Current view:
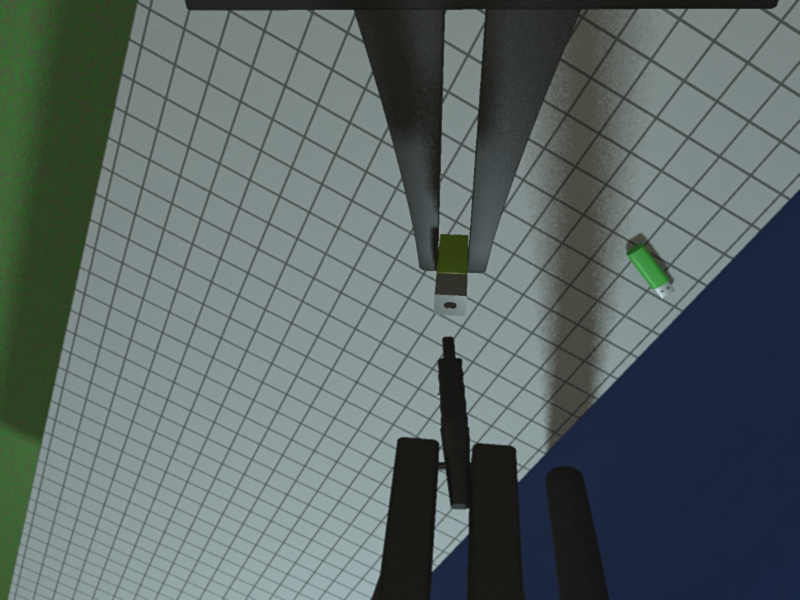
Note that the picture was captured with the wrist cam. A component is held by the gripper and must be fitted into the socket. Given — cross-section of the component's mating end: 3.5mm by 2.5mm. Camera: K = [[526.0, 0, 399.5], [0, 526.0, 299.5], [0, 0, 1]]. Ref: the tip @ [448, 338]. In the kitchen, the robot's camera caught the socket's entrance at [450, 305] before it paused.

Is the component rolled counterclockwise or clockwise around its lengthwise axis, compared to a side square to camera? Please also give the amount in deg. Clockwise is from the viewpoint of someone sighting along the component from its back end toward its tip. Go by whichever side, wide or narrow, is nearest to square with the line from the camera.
Unclear from this view: probably between 27° clockwise and 3° counterclockwise. I'd look again from closer, or from another side.
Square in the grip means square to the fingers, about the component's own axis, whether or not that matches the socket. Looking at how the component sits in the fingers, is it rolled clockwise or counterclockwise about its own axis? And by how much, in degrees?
Can't tell exactly from this view: probably between 15° clockwise and 14° counterclockwise. I'd look again from closer, or from another side.
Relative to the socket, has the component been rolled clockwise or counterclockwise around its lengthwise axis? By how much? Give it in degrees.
Unclear from this view: probably between 19° clockwise and 10° counterclockwise. A closer look or another angle would help.
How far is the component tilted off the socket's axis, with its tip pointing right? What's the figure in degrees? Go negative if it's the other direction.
-6
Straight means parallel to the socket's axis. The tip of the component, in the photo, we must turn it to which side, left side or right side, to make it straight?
right
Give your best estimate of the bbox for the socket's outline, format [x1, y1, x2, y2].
[444, 302, 456, 308]
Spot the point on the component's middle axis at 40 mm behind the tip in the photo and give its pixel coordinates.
[457, 466]
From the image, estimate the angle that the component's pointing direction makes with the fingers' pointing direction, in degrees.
6°
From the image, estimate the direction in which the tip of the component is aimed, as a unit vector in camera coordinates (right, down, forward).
[0.01, -0.70, 0.71]
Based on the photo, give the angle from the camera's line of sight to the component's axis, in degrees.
49°
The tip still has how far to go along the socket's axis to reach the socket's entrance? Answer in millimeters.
14 mm
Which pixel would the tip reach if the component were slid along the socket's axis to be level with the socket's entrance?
[450, 305]
